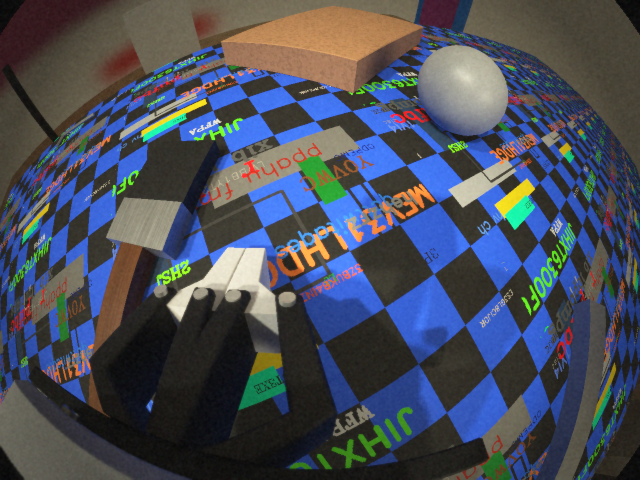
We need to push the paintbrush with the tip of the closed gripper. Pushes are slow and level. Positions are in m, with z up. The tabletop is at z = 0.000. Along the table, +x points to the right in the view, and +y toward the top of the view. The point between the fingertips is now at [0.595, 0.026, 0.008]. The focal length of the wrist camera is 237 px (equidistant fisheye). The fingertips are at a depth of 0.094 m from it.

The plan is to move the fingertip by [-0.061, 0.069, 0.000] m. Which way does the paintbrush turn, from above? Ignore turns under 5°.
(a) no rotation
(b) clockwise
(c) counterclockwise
c
